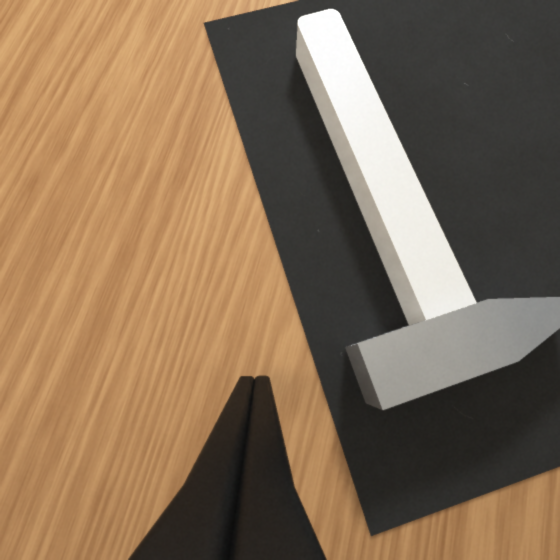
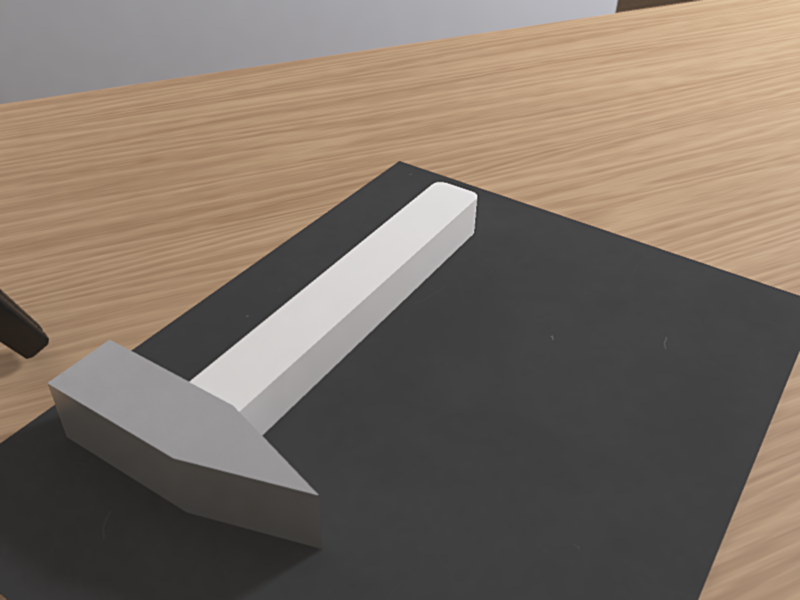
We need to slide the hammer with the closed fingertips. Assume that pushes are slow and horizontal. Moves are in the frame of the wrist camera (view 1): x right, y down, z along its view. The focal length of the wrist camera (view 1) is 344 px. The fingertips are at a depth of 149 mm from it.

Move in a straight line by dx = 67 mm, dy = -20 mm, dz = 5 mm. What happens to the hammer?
It slides along with almost no turn.

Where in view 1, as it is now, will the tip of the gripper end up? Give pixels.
(405, 337)

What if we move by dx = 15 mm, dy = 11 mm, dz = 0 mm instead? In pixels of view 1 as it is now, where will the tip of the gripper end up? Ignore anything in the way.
(289, 412)

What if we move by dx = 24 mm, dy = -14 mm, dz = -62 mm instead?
(331, 405)
